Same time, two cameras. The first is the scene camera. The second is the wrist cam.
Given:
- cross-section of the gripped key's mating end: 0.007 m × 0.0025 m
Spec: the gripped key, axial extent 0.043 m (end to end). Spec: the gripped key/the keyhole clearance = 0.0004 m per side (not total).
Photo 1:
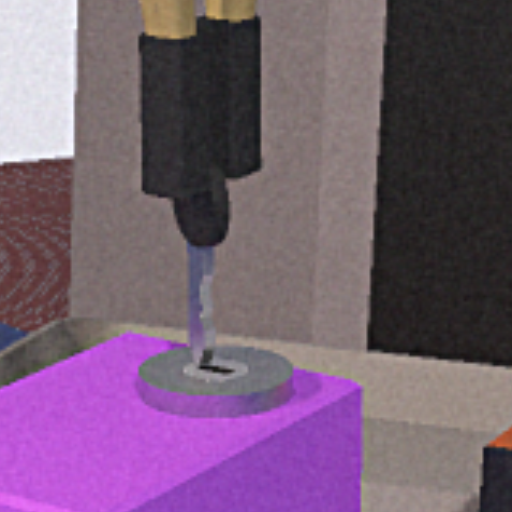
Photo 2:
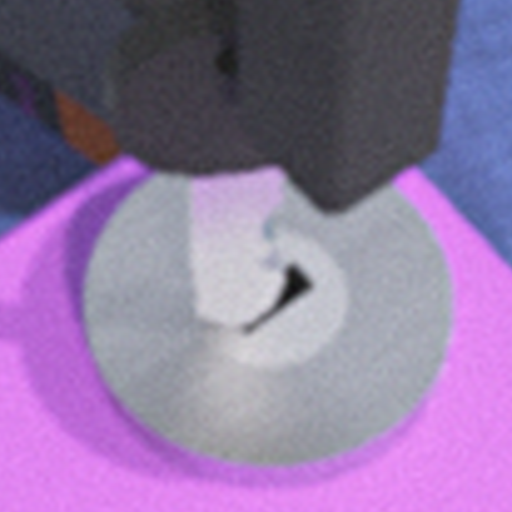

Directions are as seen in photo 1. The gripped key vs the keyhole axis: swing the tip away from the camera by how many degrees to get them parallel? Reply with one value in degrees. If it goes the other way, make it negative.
0
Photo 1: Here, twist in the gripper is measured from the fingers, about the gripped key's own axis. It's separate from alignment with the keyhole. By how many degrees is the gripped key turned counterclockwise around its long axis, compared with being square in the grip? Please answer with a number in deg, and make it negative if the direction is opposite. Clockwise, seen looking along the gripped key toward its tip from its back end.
-27
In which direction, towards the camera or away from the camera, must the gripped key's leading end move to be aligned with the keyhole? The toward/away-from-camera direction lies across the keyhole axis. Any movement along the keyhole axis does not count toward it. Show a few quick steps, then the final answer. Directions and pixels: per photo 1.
Photo 1: tip at [202, 361], keyhole at [216, 369]
Photo 2: tip at [238, 311], keyhole at [270, 297]
Let g be the gap along the axis, d the offset away from photo 1's camera, and s the offset to the right in photo 1
s ≈ -2.6 mm
In photo 1 it looks 1.6 mm out along the axis: 0.94 g + 0.33 d = 1.6
In photo 2 it looks -2.6 mm across the axis (right is positive): -0.96 d + 0.26 s = -2.6
Solving: g = 1.0 mm, d = 2.0 mm
=> Towards
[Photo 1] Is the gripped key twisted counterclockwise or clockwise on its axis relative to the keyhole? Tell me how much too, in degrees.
Clockwise, 27°
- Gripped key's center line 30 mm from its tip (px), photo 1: [200, 217]
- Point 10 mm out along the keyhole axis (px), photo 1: [215, 322]
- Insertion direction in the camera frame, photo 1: [-0.01, 0.94, 0.35]
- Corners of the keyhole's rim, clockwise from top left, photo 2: [222, 308], [294, 260], [317, 286], [245, 335]
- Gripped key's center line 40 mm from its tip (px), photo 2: [237, 29]
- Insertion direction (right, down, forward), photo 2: [0.00, 0.35, 0.94]
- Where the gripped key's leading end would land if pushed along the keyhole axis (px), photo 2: [238, 317]
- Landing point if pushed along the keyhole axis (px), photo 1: [202, 366]
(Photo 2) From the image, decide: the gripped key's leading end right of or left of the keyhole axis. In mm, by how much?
Left, 2.7 mm
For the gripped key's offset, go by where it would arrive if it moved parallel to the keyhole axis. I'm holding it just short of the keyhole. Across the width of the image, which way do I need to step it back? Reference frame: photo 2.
To the right.
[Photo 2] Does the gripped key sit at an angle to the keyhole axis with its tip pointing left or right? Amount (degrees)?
0°
